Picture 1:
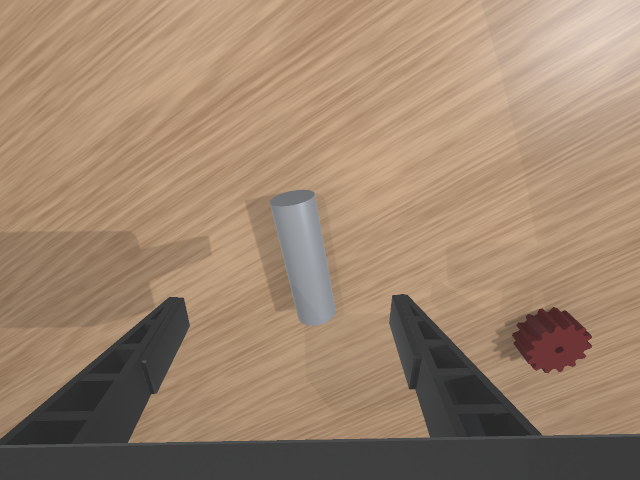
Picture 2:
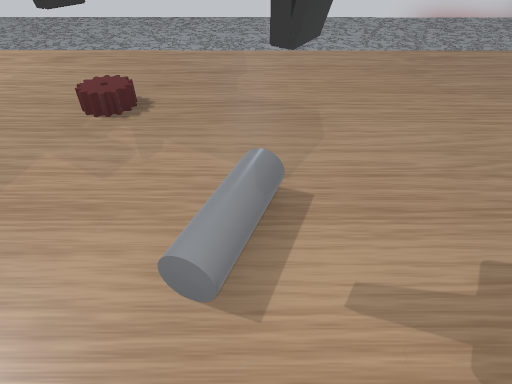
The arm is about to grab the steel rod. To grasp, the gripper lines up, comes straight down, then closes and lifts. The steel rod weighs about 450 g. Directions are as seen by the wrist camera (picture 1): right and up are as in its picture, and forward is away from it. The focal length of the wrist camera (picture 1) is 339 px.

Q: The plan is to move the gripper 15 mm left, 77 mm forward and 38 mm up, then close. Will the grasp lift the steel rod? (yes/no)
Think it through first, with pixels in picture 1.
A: Open fingertips: [212, 221] and [340, 220]
Their height above the table: 26 mm
Way in: clear.
The fingers overlap it by 3 mm from their tips.
They meet a corner or a slope.
That's too steep for friction to hold.
Answer: no
